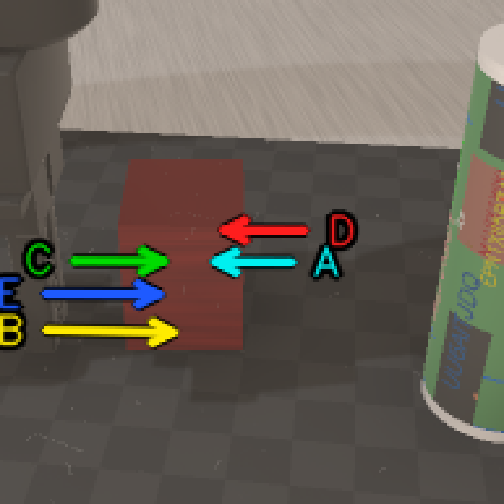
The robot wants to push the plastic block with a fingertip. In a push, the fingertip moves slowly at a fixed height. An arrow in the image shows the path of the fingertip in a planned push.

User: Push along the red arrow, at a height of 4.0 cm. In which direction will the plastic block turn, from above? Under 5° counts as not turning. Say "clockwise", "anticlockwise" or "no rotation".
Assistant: no rotation
